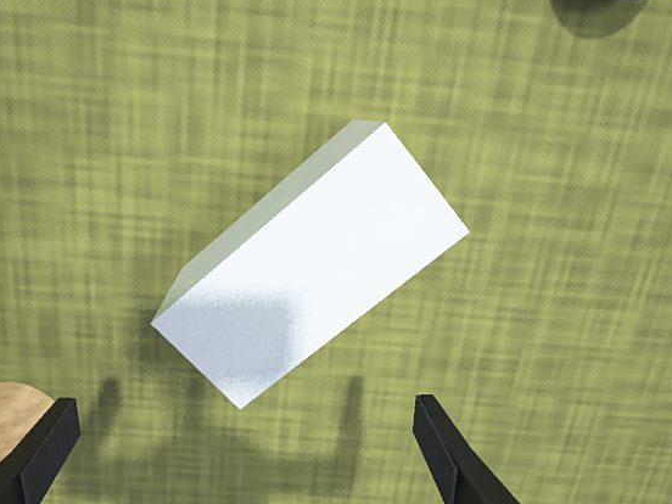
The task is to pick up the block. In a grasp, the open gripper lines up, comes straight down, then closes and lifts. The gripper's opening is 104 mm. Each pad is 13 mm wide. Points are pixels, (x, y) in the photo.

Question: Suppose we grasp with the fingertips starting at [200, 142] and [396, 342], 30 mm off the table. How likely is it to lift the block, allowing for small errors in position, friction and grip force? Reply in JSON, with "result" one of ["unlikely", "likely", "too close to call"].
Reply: {"result": "likely"}
